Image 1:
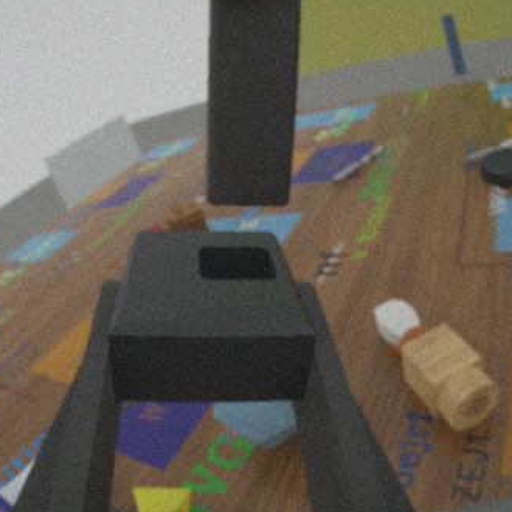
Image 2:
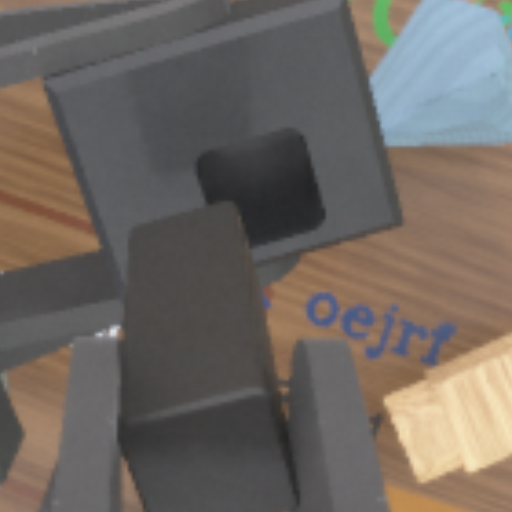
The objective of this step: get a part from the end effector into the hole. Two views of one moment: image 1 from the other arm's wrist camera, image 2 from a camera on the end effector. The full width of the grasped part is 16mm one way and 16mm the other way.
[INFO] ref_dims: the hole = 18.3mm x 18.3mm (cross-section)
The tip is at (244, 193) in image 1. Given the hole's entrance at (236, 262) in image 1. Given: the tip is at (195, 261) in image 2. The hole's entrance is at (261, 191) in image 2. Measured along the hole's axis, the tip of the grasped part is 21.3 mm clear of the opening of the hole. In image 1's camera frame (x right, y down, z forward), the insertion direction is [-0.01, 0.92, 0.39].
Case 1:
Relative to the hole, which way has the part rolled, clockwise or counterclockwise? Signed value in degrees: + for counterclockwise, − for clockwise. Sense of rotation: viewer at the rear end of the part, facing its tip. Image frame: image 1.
-1.2
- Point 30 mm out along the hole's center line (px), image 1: (242, 140)

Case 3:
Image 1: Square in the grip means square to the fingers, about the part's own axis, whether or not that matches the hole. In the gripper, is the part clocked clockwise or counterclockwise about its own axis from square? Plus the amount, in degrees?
16.6° counterclockwise
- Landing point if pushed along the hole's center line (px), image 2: (191, 209)

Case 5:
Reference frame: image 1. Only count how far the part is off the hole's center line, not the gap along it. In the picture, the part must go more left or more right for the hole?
More left
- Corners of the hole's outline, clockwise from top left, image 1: (198, 246), (267, 246), (279, 280), (199, 280)
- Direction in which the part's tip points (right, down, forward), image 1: [-0.01, 0.92, 0.39]
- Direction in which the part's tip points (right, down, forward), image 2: [-0.03, -0.40, 0.92]
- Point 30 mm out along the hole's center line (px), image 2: (279, 266)
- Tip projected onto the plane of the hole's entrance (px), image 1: (239, 285)

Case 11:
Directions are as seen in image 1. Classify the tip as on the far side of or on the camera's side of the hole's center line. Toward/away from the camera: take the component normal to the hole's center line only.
Camera's side

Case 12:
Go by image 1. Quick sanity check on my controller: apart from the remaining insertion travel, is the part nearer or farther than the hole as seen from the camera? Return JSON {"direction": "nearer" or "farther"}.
{"direction": "nearer"}
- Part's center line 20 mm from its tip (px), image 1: (249, 95)
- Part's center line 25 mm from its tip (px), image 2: (201, 342)
